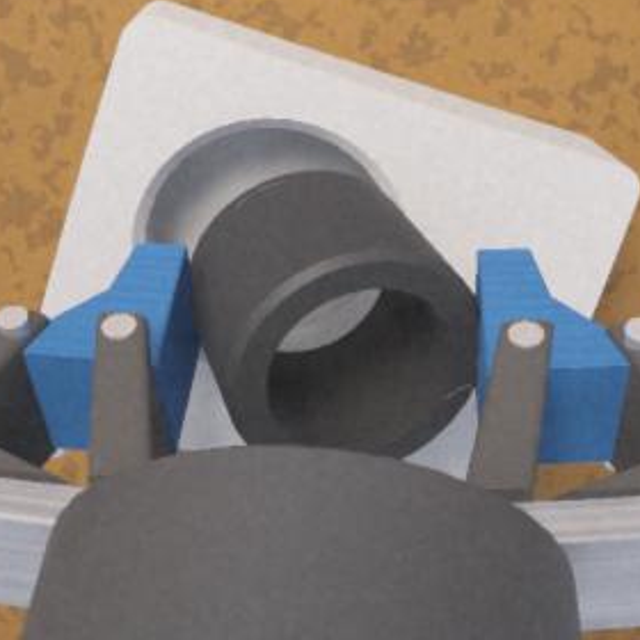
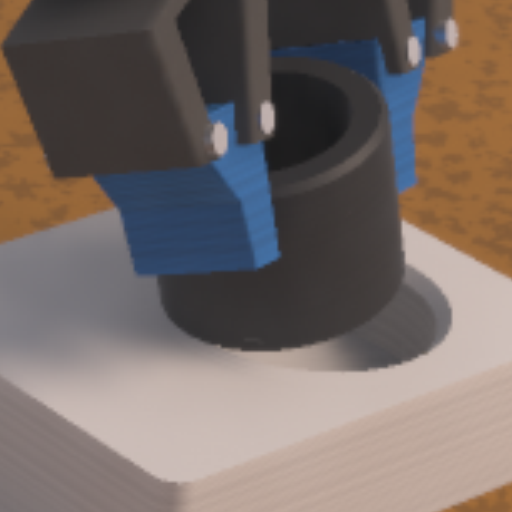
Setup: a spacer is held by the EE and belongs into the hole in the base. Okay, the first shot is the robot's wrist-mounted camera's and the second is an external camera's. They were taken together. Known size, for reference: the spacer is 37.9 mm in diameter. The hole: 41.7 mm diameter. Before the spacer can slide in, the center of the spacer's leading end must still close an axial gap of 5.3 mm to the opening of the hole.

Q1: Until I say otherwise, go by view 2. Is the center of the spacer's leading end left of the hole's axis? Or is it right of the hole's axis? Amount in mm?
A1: 4.3 mm left
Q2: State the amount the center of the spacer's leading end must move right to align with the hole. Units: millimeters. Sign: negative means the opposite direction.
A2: +4.3
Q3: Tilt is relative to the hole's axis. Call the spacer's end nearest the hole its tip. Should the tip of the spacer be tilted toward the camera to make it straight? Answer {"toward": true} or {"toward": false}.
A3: {"toward": true}
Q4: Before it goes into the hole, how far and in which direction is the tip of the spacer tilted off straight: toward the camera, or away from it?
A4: 9.4° away from the camera
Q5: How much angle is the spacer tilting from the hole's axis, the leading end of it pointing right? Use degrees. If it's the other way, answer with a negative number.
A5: +12.8
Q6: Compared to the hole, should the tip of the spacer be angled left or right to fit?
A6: Left.
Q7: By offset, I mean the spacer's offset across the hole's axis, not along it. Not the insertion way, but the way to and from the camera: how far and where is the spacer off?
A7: 3.7 mm too close to the camera
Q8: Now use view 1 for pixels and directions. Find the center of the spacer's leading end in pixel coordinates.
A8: (304, 279)
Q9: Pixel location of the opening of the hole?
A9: (270, 254)
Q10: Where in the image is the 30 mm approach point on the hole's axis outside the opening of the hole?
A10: (274, 328)
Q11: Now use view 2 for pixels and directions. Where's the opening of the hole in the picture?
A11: (306, 300)
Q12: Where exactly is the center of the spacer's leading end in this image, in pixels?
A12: (281, 276)
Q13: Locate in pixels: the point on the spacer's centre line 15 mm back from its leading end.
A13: (270, 196)
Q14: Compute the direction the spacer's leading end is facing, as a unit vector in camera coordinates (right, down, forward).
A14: [0.19, 0.73, 0.66]
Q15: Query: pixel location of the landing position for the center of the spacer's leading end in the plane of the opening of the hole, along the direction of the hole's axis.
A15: (277, 307)
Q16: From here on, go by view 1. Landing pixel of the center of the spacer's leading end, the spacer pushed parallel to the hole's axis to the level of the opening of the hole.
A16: (302, 267)
